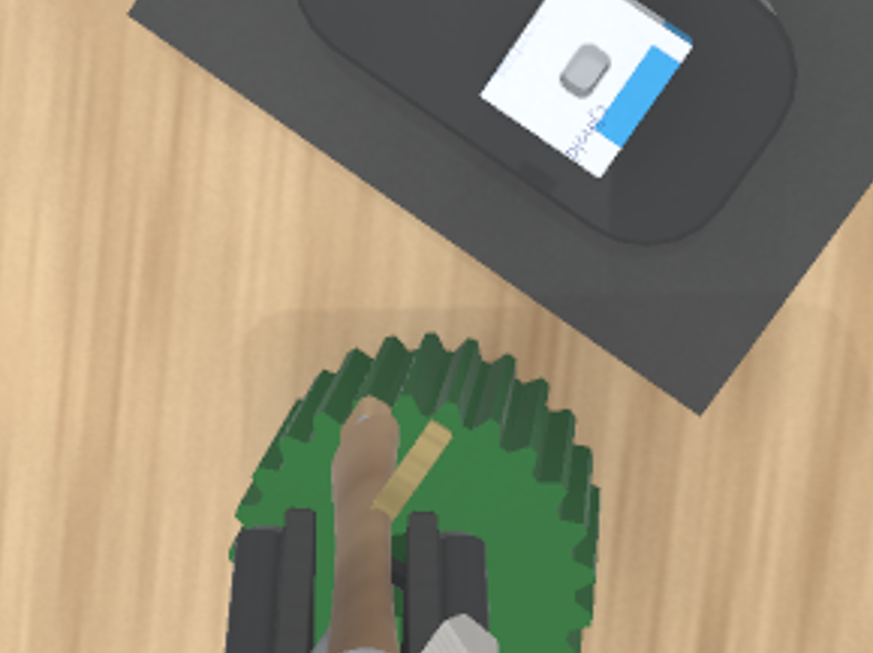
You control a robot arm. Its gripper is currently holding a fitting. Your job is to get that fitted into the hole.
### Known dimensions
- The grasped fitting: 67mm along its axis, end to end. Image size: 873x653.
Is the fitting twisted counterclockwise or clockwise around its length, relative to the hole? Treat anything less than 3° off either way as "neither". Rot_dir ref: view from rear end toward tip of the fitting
neither
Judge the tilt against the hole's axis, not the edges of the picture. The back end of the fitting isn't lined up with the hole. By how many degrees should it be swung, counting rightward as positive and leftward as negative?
-9°
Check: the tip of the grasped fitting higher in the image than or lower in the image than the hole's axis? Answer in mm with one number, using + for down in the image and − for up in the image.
+25
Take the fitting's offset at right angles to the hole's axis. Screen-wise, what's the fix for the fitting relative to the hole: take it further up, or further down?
Take it further up on the screen.
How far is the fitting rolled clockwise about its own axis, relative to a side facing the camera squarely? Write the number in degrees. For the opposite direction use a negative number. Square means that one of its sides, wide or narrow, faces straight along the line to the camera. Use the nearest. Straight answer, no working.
+31
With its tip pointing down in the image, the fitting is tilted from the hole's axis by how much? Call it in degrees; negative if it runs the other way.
-6
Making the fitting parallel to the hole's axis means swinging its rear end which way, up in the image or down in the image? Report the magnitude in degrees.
Up, 6°
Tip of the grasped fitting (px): [366, 421]
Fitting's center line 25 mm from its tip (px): [361, 607]
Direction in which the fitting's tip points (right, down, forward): [0.01, -0.18, 0.98]
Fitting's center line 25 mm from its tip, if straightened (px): [301, 563]
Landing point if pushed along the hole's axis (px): [404, 336]
